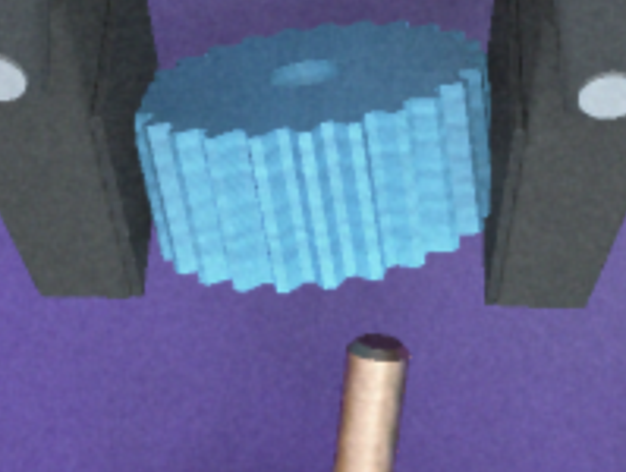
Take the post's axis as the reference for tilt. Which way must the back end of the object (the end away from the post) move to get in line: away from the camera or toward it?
Away from the camera
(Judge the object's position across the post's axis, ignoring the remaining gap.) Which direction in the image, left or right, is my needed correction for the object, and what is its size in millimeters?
Right, 6.3 mm
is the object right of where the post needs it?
no
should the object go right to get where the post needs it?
yes
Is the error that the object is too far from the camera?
Yes
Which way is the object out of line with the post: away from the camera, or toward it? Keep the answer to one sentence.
It is out of line away from the camera.
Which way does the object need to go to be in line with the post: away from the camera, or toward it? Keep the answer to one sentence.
It needs to go toward the camera.
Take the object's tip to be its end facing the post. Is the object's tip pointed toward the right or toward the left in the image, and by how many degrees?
Toward the right, 14°
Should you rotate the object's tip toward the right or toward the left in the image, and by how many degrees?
Toward the left, 14°
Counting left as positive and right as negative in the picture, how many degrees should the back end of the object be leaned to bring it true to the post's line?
-14°
